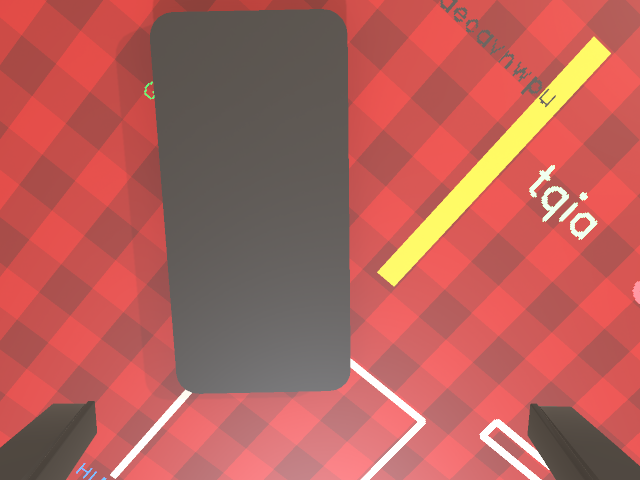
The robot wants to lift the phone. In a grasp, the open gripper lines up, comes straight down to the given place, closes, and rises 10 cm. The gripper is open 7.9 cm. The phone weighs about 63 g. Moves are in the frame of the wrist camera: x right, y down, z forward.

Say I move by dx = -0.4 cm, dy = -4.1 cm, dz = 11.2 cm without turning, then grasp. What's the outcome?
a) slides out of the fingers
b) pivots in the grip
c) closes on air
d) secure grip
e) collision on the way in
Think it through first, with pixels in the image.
Open fingertips: [199, 217] and [412, 219]
Their height above the table: 0.5 cm
Way in: a finger hits the phone at [196, 210].
Answer: e
